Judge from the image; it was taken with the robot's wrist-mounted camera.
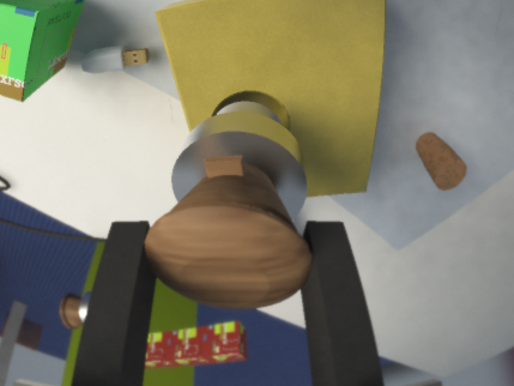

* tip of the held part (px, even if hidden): (247, 132)
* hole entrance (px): (250, 127)
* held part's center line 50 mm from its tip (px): (234, 213)
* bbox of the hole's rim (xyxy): [212, 92, 288, 158]
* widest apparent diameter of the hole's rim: 76 px
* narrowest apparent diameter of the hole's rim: 65 px
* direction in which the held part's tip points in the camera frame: [0.12, -0.78, 0.61]
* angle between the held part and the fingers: 7°
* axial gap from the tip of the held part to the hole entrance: 11 mm
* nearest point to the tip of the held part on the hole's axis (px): (251, 138)

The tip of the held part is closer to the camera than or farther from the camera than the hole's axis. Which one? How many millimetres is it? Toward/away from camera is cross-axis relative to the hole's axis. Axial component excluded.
closer, 3 mm

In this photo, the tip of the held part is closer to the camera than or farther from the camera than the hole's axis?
closer

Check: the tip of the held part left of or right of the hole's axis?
left

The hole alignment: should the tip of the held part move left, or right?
right

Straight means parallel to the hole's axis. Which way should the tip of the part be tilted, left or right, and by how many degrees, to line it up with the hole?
Left, 7 degrees

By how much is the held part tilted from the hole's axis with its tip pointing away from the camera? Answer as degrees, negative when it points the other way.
1

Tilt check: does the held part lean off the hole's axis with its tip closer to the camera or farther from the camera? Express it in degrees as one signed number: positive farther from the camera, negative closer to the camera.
1
